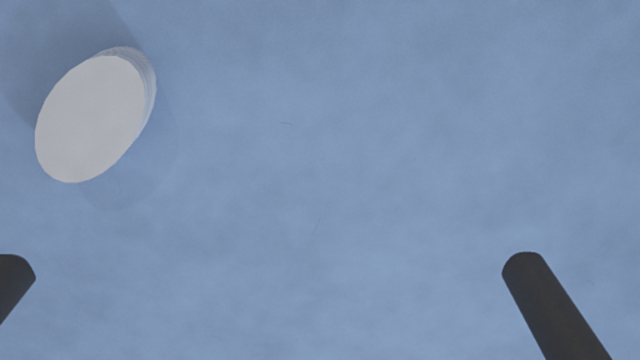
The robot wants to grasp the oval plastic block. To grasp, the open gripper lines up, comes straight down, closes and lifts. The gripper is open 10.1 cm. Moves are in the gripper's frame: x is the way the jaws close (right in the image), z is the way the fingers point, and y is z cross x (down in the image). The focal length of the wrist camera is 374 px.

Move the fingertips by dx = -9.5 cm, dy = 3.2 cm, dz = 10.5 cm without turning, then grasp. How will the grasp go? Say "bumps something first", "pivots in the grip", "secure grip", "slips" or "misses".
misses

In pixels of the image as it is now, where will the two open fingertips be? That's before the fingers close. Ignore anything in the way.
(0, 150) and (205, 150)

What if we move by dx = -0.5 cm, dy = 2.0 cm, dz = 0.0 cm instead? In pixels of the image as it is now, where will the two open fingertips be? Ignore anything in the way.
(51, 322) and (457, 320)
